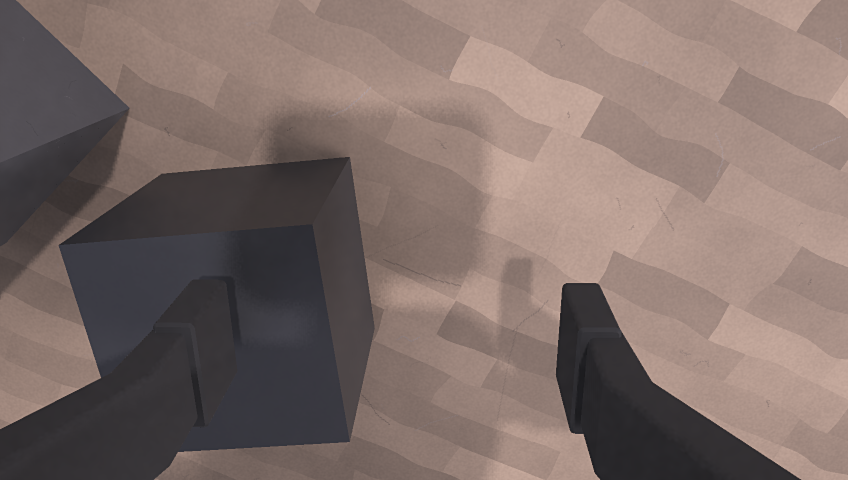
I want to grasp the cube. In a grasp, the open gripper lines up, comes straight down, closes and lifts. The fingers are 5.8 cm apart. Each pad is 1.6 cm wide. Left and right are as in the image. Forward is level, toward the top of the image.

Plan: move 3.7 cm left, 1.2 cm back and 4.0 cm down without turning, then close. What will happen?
It's held firmly, and lifts cleanly.
